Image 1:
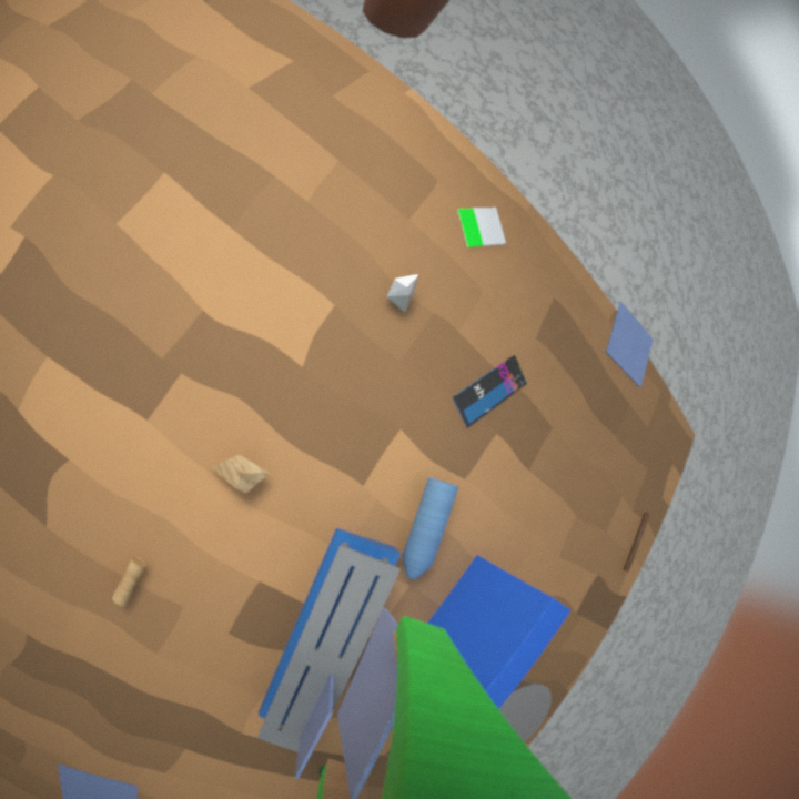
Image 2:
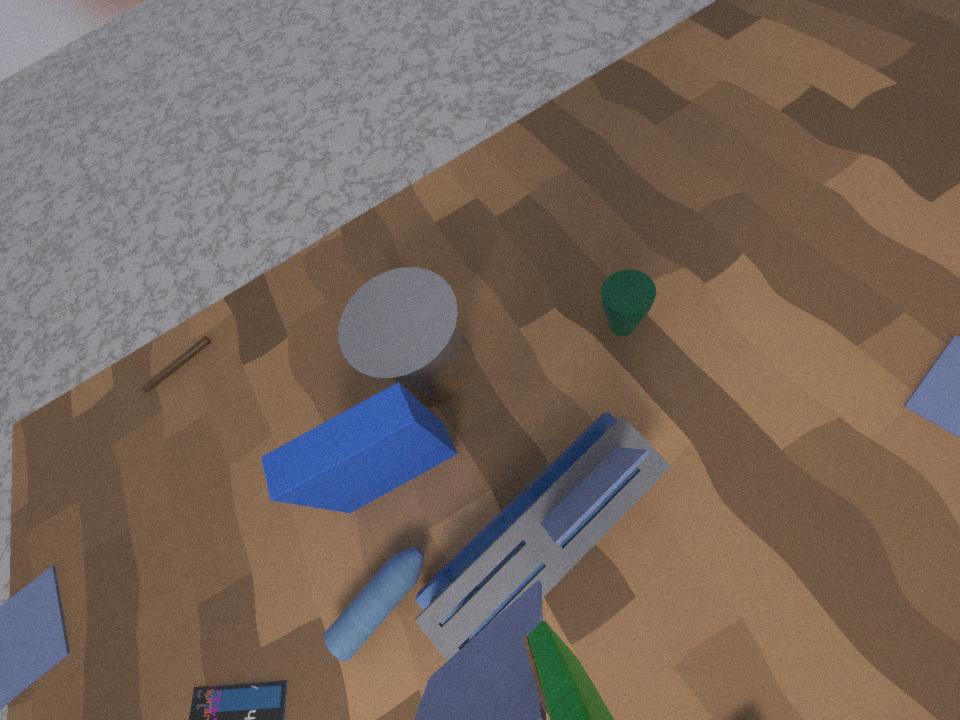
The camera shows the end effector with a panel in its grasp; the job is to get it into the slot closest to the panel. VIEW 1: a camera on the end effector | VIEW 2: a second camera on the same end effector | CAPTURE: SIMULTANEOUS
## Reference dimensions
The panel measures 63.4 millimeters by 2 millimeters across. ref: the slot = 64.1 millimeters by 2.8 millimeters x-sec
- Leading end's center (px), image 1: [361, 663]
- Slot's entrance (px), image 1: [358, 618]
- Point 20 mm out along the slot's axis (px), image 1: [359, 632]
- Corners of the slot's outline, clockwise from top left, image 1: [375, 574], [380, 576], [341, 659], [337, 658]
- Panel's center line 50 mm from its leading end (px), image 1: [375, 705]
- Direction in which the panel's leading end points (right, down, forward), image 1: [-0.19, 0.26, 0.95]
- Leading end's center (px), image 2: [485, 630]
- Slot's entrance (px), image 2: [483, 582]
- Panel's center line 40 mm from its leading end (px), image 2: [471, 700]
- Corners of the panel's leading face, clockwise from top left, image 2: [430, 675], [537, 580], [540, 584], [433, 679]
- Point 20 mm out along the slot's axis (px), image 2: [483, 596]
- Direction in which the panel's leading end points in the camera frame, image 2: [0.12, 0.06, 0.99]
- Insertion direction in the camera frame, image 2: [-0.02, 0.18, 0.98]
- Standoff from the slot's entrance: 57 mm
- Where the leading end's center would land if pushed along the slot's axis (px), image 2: [483, 583]
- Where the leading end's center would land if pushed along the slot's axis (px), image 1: [357, 618]
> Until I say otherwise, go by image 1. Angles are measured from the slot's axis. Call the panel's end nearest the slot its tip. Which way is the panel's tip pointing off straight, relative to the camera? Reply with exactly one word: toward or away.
away
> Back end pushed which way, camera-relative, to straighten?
Away from the camera.
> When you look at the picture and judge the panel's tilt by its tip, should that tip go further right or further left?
The tip should go further right.
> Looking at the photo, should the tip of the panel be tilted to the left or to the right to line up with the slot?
To the right.
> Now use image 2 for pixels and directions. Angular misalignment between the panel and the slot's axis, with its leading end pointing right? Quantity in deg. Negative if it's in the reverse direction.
8
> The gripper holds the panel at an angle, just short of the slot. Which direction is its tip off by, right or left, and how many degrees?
Right, 8 degrees
